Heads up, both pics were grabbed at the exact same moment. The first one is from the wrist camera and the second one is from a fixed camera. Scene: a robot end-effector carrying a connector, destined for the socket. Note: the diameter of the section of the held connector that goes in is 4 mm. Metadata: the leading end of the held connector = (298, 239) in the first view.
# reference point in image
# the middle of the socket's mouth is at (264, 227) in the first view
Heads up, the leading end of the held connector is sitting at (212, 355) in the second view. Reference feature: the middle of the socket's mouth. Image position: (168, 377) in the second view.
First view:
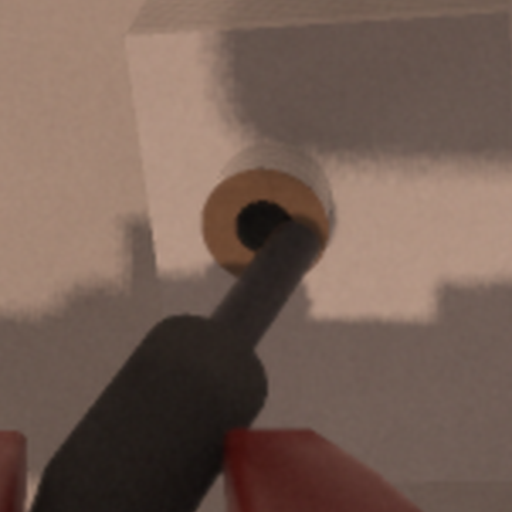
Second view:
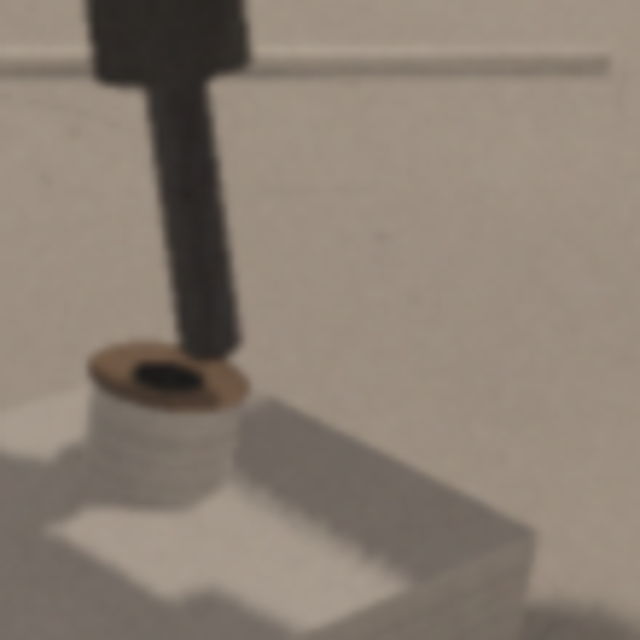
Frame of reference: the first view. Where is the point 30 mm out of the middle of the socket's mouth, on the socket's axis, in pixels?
(204, 428)
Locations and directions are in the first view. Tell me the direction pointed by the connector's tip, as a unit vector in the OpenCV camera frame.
[0.43, -0.51, 0.74]
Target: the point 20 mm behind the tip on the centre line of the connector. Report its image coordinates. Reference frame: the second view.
(169, 35)
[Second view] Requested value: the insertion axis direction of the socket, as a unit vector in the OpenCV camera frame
[-0.17, 0.91, 0.38]
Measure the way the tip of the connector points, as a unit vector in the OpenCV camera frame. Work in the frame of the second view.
[0.10, 0.95, 0.30]
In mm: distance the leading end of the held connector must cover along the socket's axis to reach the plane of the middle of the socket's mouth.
2.7 mm
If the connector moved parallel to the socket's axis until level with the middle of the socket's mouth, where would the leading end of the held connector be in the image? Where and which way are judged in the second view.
(205, 394)
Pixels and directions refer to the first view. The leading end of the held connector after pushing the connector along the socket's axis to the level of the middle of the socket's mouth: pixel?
(302, 224)
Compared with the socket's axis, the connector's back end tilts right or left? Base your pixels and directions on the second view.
Left
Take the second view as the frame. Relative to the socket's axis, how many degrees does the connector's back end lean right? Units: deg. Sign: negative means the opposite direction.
-16
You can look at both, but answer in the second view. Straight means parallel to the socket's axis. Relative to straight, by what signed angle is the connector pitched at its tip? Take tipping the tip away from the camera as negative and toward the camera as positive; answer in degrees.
+5°
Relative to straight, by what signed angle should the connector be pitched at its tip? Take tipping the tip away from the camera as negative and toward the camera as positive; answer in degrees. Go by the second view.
-5°
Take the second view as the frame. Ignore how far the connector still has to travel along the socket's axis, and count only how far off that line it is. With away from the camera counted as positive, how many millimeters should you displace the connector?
1.8 mm
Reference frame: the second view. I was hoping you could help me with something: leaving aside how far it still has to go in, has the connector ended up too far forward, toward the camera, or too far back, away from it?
forward
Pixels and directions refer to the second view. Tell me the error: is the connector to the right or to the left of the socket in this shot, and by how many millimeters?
To the right, 2.4 millimeters
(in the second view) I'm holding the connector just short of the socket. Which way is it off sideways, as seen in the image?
Right.
